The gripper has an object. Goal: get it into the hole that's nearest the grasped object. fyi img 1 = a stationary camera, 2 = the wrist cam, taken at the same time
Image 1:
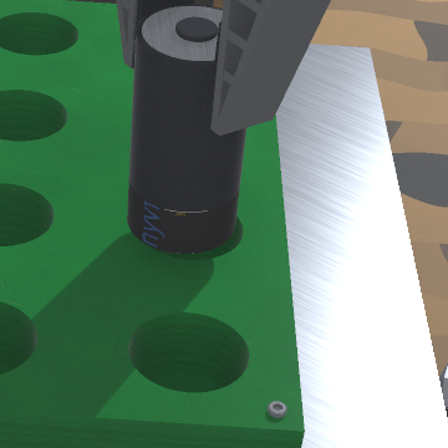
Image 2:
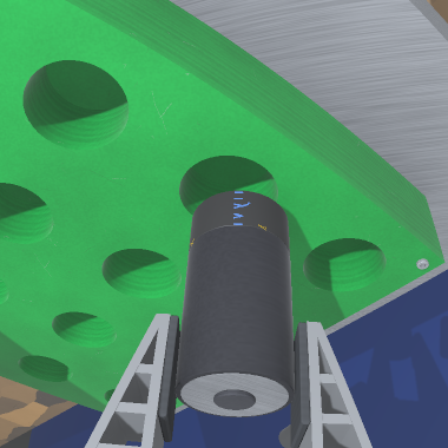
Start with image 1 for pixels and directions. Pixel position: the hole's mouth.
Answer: (189, 226)
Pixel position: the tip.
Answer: (181, 221)
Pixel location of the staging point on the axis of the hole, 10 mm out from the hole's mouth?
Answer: (192, 193)
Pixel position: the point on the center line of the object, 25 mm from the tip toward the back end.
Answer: (188, 132)
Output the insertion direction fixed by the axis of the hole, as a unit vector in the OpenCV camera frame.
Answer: [-0.06, 0.74, 0.67]
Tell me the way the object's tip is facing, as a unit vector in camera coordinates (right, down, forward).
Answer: [-0.04, 0.73, 0.68]
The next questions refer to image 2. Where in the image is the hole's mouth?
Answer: (228, 194)
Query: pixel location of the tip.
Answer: (240, 224)
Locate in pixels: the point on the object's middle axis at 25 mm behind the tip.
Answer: (237, 301)
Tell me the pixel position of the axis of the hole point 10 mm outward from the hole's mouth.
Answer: (227, 220)
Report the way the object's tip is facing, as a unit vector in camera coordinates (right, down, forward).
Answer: [0.05, -0.85, 0.53]
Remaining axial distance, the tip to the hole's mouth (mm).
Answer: 5.7 mm
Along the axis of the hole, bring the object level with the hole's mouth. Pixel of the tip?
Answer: (240, 209)
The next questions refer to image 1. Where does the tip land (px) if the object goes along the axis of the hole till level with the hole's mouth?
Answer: (179, 240)
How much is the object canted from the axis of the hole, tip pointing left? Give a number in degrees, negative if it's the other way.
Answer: -1
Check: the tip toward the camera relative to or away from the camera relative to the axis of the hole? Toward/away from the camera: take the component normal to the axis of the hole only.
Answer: toward
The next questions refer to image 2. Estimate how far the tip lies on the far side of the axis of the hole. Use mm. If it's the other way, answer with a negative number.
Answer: 5.6
